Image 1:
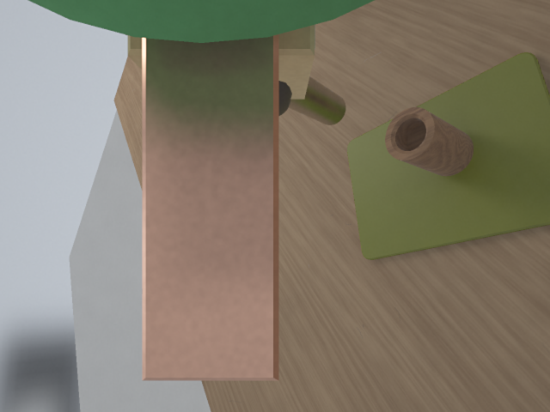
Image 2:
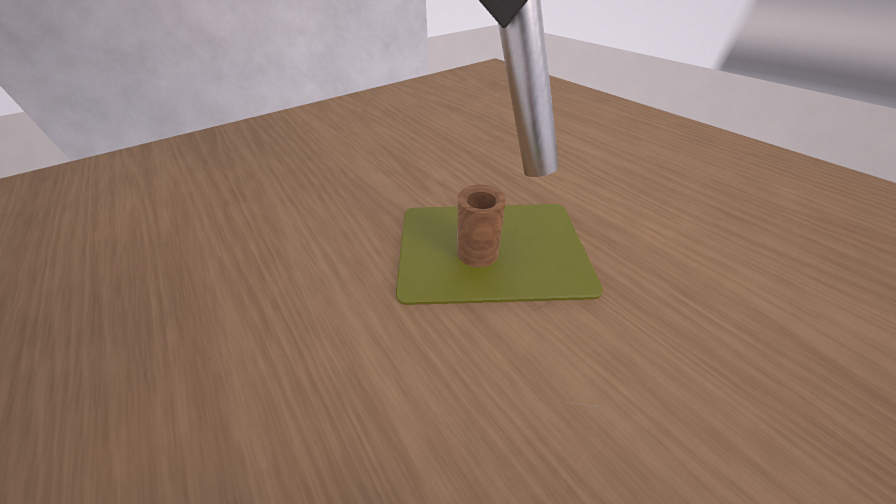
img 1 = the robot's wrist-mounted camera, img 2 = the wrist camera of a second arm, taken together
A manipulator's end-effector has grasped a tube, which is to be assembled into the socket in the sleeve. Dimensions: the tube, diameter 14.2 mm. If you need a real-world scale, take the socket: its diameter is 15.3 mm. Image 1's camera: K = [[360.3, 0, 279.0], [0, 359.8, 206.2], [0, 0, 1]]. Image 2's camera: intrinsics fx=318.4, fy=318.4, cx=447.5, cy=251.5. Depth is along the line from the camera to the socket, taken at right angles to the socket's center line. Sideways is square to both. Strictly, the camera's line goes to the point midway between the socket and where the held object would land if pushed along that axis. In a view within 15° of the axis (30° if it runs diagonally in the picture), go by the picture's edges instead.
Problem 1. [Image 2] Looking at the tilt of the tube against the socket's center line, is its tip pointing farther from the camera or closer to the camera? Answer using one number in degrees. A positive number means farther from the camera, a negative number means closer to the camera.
-8
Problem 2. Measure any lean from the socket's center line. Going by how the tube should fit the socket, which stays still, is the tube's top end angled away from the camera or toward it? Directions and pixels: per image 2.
The top end is angled 8 degrees away from the camera.
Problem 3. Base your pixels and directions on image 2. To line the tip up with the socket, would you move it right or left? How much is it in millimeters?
left, 24.9 mm
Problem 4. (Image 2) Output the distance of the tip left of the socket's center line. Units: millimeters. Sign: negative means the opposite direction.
-24.9
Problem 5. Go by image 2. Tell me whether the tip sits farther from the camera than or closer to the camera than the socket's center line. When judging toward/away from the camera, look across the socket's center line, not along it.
closer
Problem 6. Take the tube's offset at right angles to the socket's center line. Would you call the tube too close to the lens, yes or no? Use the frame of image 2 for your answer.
Yes
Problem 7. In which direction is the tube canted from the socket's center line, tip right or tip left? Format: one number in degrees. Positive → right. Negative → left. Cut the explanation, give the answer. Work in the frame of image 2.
18
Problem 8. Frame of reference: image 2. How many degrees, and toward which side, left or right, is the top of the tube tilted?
18 degrees, left
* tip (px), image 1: (331, 109)
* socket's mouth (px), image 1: (408, 133)
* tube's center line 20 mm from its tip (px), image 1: (311, 99)
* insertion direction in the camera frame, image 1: [0.77, 0.13, 0.63]
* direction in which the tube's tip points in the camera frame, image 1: [0.53, 0.00, 0.85]
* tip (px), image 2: (541, 169)
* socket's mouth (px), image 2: (481, 197)
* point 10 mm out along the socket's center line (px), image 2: (482, 180)
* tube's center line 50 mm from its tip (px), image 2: (521, 29)
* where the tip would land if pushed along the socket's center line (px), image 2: (531, 216)
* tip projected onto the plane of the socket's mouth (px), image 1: (364, 124)
